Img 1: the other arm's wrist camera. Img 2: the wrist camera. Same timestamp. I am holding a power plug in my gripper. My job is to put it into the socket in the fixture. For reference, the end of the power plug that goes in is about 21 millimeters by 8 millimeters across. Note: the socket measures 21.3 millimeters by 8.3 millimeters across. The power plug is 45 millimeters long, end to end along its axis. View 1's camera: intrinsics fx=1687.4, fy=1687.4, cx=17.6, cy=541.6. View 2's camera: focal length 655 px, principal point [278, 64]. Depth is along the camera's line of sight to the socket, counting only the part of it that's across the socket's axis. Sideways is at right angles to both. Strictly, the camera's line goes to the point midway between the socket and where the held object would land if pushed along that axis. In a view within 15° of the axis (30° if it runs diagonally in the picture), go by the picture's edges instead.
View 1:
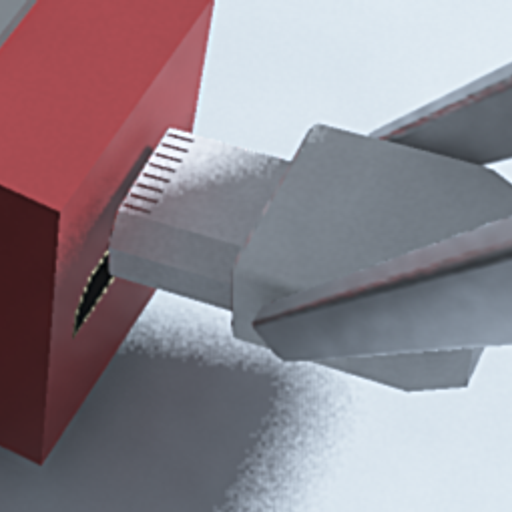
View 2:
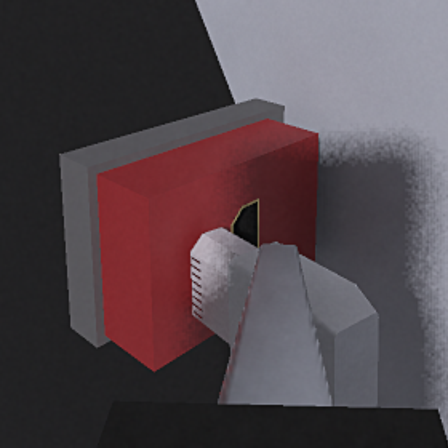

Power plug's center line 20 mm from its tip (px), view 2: [264, 316]
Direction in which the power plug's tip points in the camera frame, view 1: [-0.89, -0.33, 0.33]
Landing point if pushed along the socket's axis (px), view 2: [198, 272]
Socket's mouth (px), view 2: [245, 248]
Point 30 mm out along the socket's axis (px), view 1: [324, 353]
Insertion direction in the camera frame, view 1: [-0.87, -0.44, 0.22]
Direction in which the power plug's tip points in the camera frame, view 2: [-0.64, -0.14, 0.76]
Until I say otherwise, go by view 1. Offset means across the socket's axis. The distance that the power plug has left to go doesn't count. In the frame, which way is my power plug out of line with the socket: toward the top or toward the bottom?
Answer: top
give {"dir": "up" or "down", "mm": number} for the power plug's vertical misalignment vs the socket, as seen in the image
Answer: {"dir": "up", "mm": 9}
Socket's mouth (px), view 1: [115, 257]
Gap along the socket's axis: 3 mm
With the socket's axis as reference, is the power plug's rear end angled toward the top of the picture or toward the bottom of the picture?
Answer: Up
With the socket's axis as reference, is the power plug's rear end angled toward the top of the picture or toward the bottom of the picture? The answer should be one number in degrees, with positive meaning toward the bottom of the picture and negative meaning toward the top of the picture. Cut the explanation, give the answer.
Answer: -7.4
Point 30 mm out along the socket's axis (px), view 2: [348, 298]
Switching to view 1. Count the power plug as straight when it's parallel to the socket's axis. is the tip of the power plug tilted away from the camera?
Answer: yes
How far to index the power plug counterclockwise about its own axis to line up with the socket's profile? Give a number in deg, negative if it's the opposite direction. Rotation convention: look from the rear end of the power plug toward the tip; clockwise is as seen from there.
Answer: 0.5
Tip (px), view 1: [143, 192]
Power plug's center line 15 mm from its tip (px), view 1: [257, 224]
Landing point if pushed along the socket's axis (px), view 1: [124, 183]
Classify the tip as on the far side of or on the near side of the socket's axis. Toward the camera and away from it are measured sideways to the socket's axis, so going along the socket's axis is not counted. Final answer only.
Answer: Near side
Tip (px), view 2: [206, 277]
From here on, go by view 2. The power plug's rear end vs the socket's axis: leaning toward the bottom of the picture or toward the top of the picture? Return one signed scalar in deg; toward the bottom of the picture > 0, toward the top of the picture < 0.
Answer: 3.5
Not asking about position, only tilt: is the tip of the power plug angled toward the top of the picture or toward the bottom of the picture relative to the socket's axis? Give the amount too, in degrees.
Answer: Up, 3.5 degrees
